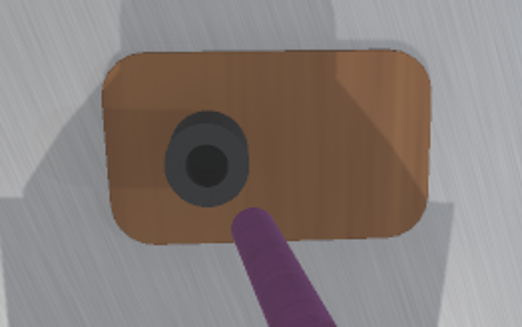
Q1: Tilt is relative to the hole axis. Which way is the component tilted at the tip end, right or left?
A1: Left

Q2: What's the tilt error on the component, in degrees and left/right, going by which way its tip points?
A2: 6° left

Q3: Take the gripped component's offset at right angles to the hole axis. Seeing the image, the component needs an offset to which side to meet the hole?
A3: The left

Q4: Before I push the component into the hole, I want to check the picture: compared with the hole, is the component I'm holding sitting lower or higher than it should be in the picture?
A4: lower

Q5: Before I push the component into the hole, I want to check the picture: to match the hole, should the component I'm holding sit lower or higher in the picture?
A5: higher

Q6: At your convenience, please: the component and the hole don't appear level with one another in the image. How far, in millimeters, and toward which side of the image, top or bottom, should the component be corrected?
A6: Toward the top, 4.5 mm
